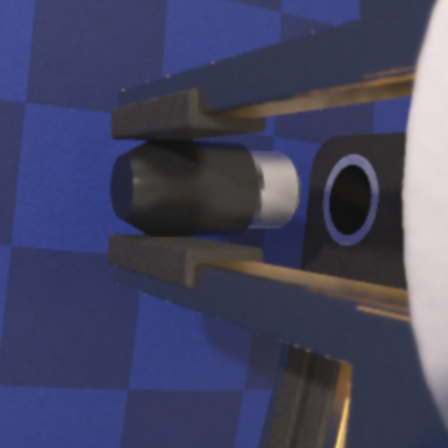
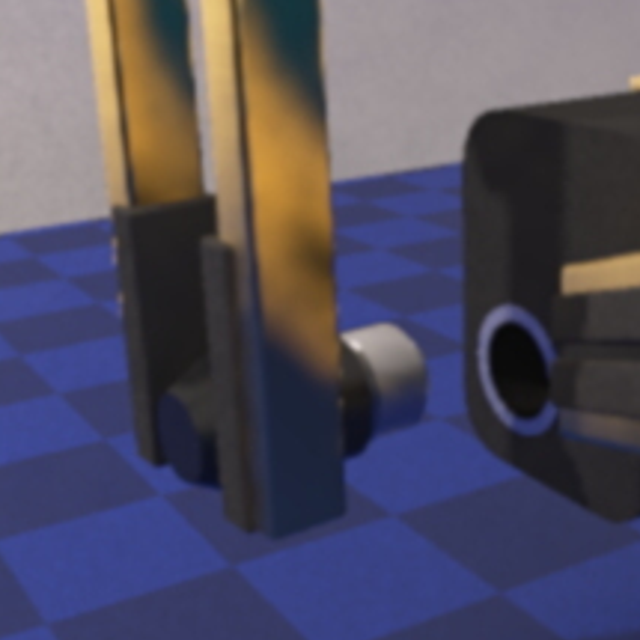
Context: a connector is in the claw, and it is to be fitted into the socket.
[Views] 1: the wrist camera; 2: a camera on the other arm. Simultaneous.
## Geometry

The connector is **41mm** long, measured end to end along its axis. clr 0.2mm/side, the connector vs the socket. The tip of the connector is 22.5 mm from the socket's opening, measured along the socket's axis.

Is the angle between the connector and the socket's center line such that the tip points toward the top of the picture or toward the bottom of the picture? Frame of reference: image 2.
Up
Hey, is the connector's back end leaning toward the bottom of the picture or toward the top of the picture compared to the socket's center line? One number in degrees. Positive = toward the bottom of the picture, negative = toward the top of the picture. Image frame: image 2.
2
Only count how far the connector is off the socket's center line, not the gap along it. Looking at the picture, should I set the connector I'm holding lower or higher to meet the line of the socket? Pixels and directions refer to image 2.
lower
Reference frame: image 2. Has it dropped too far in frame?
No
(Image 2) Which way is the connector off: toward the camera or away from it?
Toward the camera, 2 mm.
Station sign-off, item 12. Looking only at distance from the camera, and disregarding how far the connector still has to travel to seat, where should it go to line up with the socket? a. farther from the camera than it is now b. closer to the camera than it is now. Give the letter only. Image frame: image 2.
a
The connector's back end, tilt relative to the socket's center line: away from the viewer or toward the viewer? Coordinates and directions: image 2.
Toward
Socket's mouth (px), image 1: [349, 199]
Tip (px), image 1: [286, 190]
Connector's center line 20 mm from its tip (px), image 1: [210, 188]
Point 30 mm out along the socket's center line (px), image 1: [249, 187]
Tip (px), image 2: [406, 373]
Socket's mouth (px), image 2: [517, 370]
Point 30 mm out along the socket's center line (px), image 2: [367, 409]
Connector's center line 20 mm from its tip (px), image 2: [302, 403]
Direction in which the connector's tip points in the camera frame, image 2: [0.82, -0.22, 0.53]
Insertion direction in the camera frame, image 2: [0.86, -0.20, 0.46]
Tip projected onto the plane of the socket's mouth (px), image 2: [517, 345]
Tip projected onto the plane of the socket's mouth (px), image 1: [360, 199]
